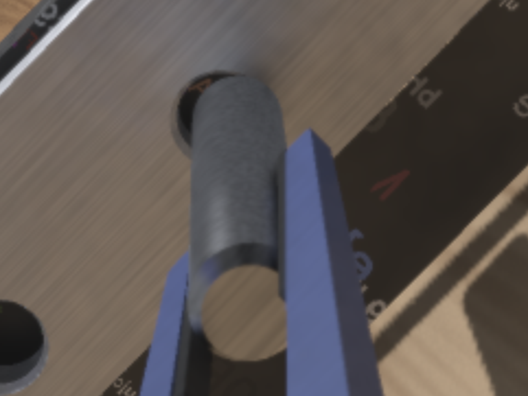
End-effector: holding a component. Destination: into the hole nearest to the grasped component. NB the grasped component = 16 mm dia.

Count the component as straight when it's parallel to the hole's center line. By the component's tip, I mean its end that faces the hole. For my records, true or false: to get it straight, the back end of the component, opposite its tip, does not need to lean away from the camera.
False

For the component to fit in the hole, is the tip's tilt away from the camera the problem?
Yes

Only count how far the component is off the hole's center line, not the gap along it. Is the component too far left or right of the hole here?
right

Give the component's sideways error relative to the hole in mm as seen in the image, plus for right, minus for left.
+3 mm

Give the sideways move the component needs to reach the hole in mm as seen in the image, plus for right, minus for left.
-3 mm

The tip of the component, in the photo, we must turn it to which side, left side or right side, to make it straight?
right

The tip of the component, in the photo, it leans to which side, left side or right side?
left

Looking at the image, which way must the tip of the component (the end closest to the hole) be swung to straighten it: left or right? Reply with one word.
right

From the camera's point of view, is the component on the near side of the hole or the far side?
The near side.
